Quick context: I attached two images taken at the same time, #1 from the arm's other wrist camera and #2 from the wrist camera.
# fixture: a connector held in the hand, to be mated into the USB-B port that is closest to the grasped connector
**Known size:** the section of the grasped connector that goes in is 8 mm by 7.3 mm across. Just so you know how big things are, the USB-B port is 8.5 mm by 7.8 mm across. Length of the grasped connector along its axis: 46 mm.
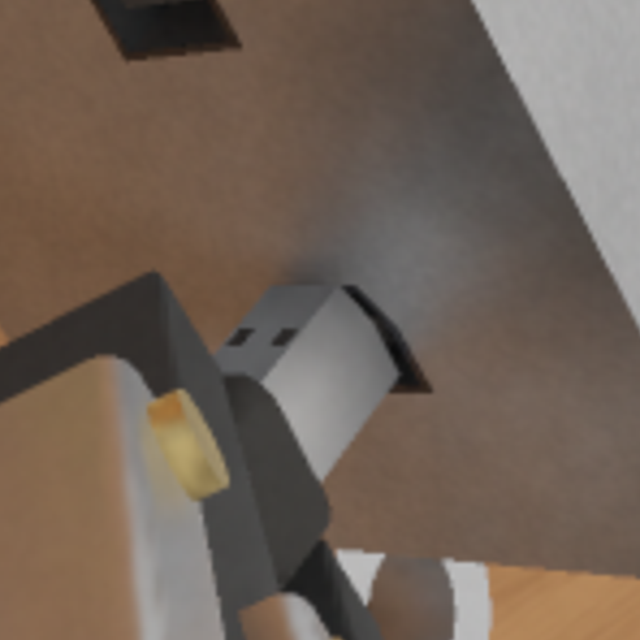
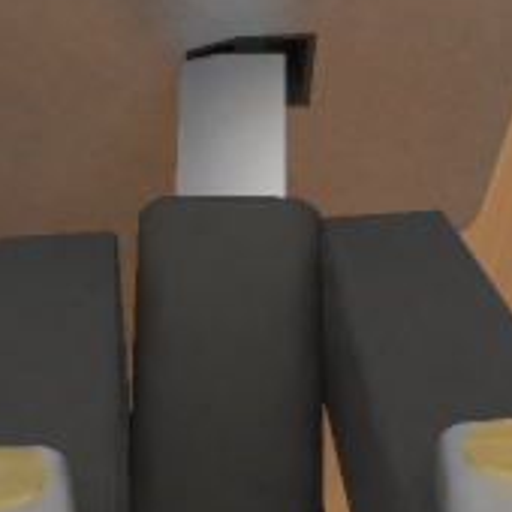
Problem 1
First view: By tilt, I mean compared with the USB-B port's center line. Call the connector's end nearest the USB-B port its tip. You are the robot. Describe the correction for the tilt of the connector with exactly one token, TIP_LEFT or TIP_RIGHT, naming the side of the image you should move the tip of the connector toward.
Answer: TIP_LEFT

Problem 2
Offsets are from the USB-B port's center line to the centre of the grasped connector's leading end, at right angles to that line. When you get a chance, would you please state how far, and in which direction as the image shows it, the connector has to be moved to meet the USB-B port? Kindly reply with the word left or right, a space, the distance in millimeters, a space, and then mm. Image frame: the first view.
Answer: right 1 mm
